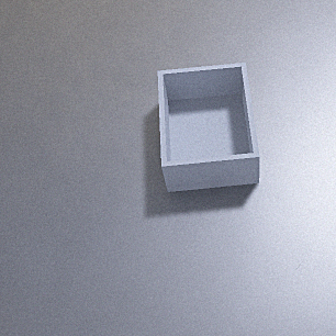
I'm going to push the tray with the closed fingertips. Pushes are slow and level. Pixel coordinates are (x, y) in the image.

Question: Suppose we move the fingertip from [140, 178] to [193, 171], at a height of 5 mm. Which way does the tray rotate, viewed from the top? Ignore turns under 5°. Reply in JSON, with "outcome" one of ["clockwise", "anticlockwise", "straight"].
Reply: {"outcome": "anticlockwise"}

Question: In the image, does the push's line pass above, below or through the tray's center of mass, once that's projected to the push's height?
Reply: Below it

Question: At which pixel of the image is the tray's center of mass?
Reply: [207, 129]

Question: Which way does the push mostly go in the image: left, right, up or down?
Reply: right
